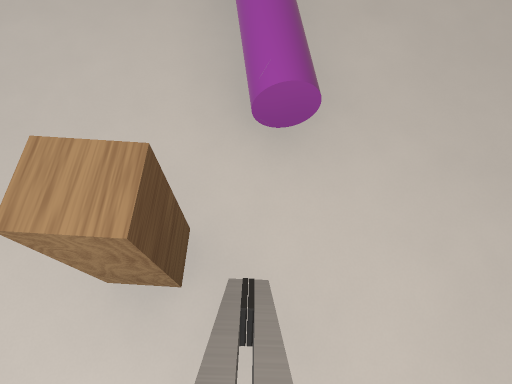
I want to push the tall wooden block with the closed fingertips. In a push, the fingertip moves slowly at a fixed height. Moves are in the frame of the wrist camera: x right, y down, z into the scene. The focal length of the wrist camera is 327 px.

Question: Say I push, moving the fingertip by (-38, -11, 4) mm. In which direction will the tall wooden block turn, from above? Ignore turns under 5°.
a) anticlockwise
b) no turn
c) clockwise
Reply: c
